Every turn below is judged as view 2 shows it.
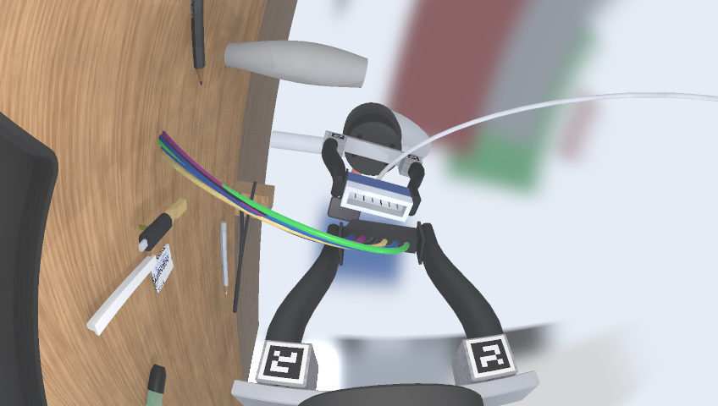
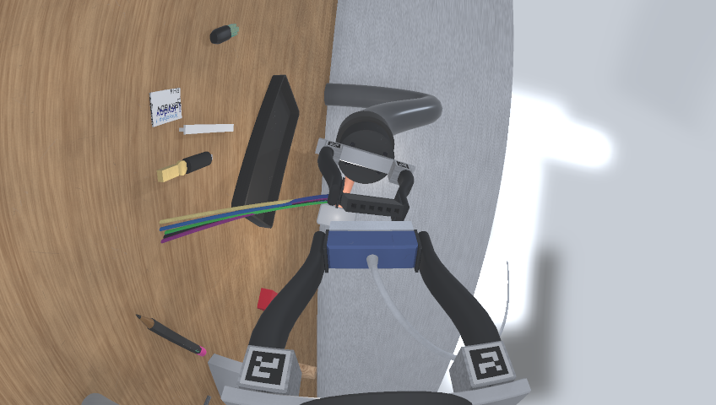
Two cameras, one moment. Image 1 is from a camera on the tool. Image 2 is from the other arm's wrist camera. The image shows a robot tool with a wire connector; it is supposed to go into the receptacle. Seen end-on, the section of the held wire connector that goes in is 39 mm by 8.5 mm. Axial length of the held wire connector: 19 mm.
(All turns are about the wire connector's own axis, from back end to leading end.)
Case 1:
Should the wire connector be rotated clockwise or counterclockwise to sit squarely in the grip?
Clockwise
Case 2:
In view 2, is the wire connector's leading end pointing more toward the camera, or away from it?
Toward
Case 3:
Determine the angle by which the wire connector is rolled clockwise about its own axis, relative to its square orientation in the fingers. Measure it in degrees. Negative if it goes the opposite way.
-6.5
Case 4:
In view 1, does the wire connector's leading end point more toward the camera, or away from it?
Away
